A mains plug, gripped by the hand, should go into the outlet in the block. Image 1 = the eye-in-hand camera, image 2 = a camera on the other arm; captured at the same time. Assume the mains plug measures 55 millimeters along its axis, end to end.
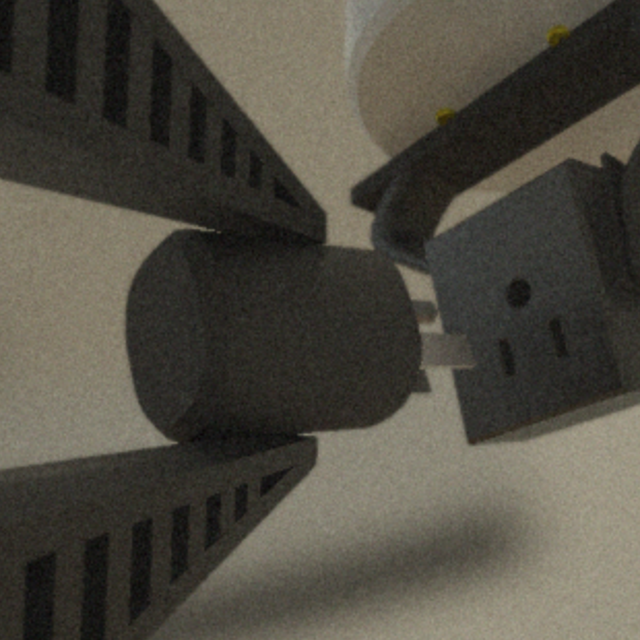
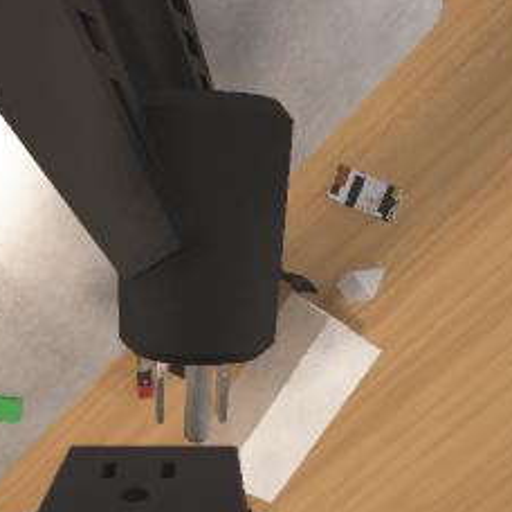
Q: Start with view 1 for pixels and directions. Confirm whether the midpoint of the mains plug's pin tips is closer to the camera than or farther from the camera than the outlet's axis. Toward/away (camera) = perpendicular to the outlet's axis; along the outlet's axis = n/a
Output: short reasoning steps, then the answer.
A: View 1: tip at (439,340), outlet at (524,322)
View 2: tip at (192,427), outlet at (136,480)
Let g be the gap along the axis, d the offset away from view 1's camera, and s the offset downward in view 1
s ≈ 4.5 mm
In view 1 it looks 15.7 mm out along the axis: 0.63 g + 0.78 d - 0.02 s = 15.7
In view 2 it looks 9.8 mm out along the axis: 0.89 g - 0.22 d + 0.4 s = 9.8
Solving: g = 11.7 mm, d = 10.8 mm
Answer: Farther
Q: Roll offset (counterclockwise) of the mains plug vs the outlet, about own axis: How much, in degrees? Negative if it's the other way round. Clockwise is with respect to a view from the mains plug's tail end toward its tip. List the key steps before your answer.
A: Across its tip, its midline runs from (427,302) to (452,380)
Matched to the outlet, that would run from (430,300) to (449,382)
So it's rolled about 7° counterclockwise
Answer: 7
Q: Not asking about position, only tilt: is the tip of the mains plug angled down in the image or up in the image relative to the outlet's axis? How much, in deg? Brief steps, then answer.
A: Tip at (439,340)
50 mm back along its center line: (194,336)
If it were straight, that would be at (199,329)
The difference has a component of 7.0 px down in the image
At about 6.81 px/mm, that's 7.0 / 6.81 = 1.0 mm
Its tail end leans asin(1.0 / 50) = 1° that way, so its tip points up in the image
Answer: Up, 1°
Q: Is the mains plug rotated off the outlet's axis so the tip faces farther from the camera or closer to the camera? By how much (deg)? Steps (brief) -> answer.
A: If it were straight, the mains plug would be seen about 45° from end-on
It's seen about 46° from end-on
Its tail end leans 46 - 45 = 1° farther from the camera, so its tip points closer to the camera
Answer: Closer, 1°
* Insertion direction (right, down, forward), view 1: [0.69, 0.02, 0.72]
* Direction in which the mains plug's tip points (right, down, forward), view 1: [0.71, 0.00, 0.70]
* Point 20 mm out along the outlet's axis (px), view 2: (131,387)
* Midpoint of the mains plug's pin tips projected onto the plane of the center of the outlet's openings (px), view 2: (193,479)
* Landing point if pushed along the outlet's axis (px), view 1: (481,342)
